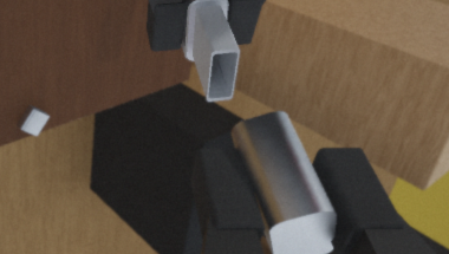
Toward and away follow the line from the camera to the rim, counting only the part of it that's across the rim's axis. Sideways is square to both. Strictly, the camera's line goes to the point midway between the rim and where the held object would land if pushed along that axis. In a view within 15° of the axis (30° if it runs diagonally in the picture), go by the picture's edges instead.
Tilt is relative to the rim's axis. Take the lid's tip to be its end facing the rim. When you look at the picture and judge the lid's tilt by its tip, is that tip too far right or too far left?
The tip is too far left.

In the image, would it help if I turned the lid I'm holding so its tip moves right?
Yes

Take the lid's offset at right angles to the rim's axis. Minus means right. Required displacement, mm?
4 mm

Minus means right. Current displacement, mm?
-4 mm

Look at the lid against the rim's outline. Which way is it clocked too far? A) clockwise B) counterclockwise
B

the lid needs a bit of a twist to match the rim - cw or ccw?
cw

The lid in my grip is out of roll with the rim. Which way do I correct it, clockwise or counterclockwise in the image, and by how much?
Clockwise, by 15°.

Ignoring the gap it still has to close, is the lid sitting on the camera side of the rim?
Yes

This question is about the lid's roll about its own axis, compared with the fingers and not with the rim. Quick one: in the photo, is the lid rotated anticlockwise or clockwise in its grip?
It's rotated anticlockwise in its grip.

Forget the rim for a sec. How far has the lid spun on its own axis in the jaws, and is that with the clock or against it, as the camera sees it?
19 degrees against the clock

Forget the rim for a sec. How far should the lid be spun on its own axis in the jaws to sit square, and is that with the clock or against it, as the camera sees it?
19 degrees with the clock

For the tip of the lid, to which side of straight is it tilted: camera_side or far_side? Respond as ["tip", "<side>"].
["tip", "camera_side"]

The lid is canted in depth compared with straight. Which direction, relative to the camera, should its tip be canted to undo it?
Away from the camera

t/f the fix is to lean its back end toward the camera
true
